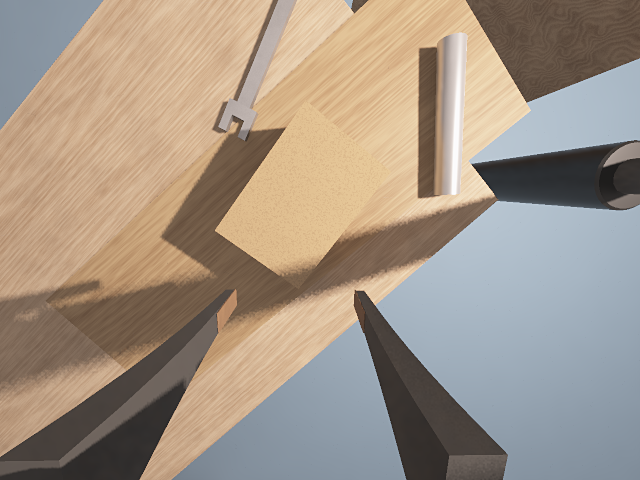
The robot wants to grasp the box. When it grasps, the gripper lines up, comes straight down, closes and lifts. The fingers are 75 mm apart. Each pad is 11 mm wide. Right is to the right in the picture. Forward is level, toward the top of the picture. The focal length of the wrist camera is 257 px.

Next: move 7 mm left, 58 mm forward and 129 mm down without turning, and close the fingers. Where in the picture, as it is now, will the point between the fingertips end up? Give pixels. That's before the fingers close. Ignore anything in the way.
(295, 197)

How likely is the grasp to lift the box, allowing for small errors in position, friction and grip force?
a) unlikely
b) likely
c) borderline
a

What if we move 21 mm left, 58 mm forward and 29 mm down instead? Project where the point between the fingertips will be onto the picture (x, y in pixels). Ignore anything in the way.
(267, 203)

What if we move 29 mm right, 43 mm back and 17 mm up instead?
(343, 374)
